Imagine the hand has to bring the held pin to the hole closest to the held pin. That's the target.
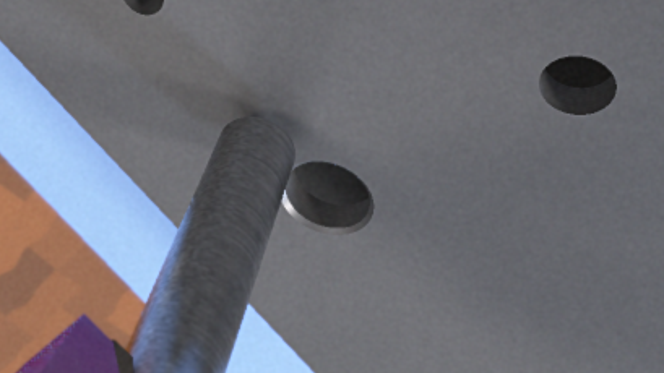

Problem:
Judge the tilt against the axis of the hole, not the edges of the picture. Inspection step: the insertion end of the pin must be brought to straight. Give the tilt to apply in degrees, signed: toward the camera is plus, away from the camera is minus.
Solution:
4°
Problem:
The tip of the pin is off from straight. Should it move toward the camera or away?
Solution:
toward
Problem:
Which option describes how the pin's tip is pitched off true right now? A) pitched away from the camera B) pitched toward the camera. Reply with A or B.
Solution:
A
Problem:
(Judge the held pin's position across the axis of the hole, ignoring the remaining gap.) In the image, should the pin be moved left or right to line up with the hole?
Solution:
Right
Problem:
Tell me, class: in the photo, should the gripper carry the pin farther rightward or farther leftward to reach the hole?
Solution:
It should carry it farther rightward.
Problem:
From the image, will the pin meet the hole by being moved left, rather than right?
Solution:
No
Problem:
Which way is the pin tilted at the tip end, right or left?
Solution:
Left
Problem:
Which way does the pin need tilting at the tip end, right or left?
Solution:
Right
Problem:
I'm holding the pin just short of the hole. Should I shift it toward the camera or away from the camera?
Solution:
I should shift it away from the camera.
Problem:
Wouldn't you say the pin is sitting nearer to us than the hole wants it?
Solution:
Yes
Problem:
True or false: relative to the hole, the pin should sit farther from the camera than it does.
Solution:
True
